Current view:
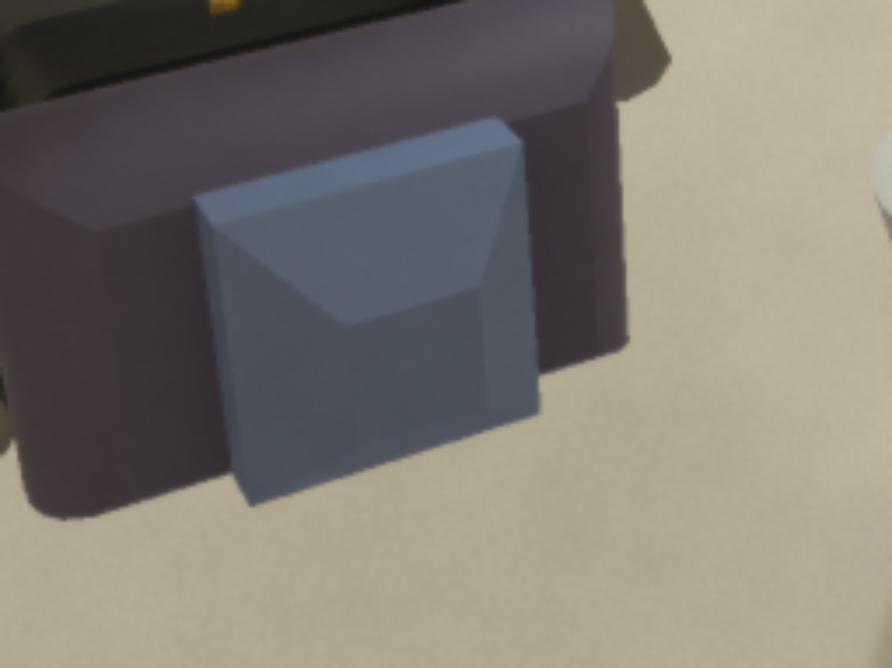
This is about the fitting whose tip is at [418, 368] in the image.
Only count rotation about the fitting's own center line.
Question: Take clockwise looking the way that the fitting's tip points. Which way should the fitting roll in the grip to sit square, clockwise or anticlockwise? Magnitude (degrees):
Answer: 16.1° clockwise
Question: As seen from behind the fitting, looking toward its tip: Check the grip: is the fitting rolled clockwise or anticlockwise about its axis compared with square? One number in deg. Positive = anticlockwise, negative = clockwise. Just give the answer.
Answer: 16.1
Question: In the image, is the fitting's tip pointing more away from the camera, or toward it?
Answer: toward
